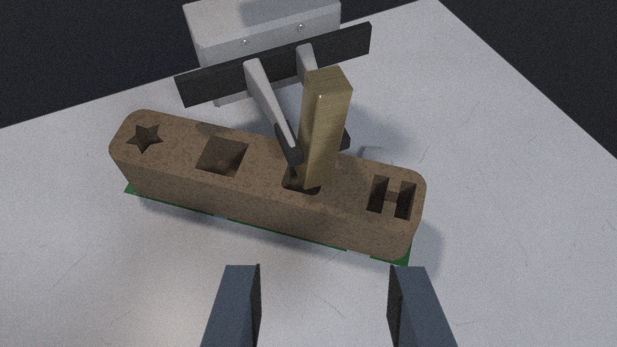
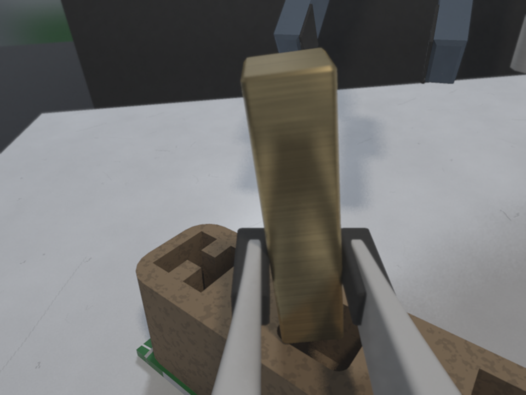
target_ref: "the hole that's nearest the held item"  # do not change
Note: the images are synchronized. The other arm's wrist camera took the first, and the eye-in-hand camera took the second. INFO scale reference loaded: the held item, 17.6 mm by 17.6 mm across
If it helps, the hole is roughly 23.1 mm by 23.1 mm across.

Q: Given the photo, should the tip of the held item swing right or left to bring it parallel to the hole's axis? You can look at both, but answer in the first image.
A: Right
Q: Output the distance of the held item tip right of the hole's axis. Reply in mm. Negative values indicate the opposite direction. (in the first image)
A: 5
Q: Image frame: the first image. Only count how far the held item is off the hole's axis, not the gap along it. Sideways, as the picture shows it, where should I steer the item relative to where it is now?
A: Further left
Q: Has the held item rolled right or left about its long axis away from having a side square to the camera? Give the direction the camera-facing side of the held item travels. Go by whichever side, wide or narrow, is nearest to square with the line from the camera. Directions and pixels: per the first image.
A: Right
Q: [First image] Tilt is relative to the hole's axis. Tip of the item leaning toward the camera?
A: Yes
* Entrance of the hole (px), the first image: (304, 175)
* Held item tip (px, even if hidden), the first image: (312, 175)
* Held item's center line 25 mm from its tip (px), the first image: (317, 148)
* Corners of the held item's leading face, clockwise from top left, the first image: (294, 167), (320, 161), (330, 182), (304, 189)
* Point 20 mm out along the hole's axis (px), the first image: (303, 156)
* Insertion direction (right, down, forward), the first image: [0.03, 0.53, 0.85]
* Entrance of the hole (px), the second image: (325, 327)
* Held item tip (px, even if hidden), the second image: (310, 317)
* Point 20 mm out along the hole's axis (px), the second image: (331, 276)
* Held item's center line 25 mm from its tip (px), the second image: (304, 254)
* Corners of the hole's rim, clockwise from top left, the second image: (312, 288), (378, 321), (342, 377), (271, 333)
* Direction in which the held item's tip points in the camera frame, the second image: [0.13, 0.84, 0.52]
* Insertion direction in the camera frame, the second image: [0.00, 0.86, 0.51]
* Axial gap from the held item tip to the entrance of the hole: 1 mm
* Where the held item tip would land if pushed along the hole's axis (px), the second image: (309, 321)
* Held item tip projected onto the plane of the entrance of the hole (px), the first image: (312, 176)
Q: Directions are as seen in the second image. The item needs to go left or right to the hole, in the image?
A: Right
